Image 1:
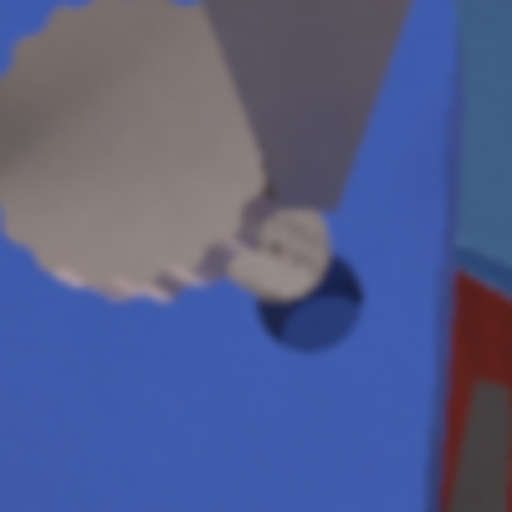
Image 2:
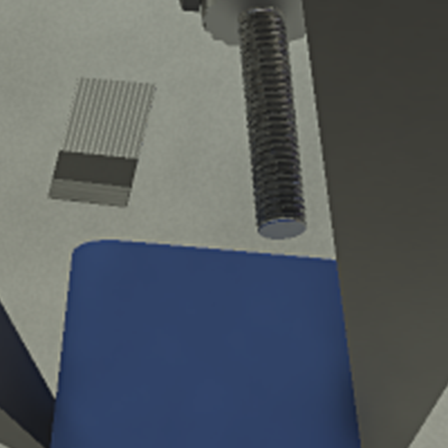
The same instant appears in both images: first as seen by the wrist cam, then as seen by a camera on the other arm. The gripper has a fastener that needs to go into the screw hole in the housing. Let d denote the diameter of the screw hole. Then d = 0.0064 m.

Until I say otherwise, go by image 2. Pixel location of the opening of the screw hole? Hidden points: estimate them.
(283,328)
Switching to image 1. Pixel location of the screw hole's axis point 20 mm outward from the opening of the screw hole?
(282,243)
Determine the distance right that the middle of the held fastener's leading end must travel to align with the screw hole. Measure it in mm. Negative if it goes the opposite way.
1
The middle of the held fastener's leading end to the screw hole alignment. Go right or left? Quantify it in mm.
1 mm right
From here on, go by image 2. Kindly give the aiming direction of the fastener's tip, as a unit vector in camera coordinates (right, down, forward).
[0.11, 0.96, -0.26]
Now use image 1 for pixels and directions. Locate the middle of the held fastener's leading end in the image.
(280,249)
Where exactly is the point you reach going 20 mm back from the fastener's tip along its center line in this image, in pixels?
(189,183)
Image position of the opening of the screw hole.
(309,299)
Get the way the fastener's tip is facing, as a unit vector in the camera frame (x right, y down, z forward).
[0.18, 0.22, 0.96]
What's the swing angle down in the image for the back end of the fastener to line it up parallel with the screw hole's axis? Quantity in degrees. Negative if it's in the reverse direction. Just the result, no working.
0
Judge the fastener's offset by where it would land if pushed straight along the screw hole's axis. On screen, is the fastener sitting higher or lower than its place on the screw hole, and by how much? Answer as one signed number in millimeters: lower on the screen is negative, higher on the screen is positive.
+1 mm
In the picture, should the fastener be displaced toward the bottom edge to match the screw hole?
Yes
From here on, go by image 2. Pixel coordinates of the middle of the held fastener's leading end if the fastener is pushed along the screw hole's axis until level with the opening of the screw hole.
(275,330)
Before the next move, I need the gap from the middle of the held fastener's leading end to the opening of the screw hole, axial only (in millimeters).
12
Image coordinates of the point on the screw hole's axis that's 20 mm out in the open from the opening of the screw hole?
(293,167)
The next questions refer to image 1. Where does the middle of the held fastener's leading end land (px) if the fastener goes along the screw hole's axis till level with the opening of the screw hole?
(297,283)
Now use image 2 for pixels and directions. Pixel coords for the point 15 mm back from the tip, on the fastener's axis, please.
(270,112)
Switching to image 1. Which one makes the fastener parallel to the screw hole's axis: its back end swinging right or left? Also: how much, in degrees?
9° right
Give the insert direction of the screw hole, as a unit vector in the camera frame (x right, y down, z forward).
[0.03, 0.22, 0.97]
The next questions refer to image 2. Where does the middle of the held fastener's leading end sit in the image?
(282,230)
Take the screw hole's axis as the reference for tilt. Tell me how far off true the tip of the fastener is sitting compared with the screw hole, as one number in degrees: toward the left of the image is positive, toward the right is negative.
-9°
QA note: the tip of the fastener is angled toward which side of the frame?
Right
